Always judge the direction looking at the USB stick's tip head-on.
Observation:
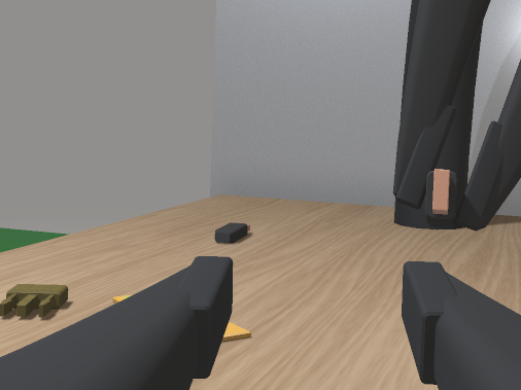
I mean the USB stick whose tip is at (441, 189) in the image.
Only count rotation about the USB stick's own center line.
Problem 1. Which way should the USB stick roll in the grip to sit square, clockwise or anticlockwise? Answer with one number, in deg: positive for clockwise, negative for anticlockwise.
17
